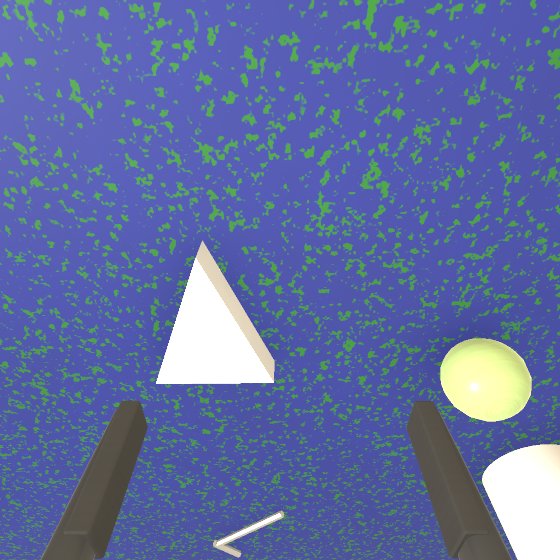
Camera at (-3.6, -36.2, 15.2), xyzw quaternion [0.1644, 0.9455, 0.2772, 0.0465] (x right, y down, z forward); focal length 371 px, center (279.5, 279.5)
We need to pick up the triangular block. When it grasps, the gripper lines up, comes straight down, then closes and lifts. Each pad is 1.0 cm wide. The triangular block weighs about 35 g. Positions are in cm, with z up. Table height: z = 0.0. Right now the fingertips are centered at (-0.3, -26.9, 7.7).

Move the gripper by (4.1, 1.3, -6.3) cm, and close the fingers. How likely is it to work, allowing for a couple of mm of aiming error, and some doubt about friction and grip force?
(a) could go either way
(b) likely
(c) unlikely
a
